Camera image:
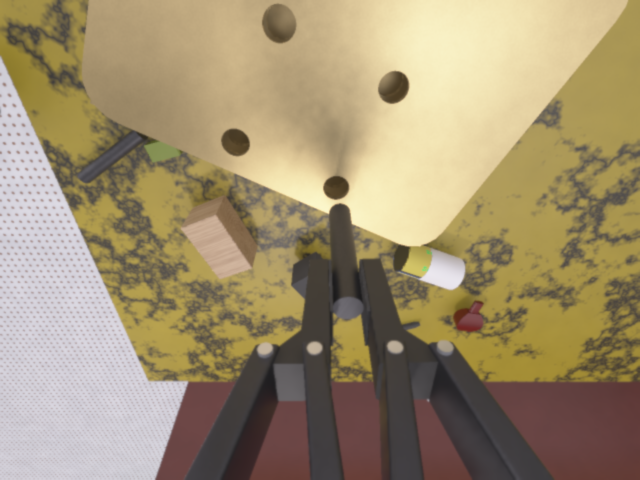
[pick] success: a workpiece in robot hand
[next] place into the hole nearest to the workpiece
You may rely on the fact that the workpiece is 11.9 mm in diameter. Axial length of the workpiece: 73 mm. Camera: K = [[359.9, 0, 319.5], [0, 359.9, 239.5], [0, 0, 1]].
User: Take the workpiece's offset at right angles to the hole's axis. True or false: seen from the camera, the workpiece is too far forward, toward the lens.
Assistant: False
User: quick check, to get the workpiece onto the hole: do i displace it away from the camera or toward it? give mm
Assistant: toward the camera, 9.3 mm
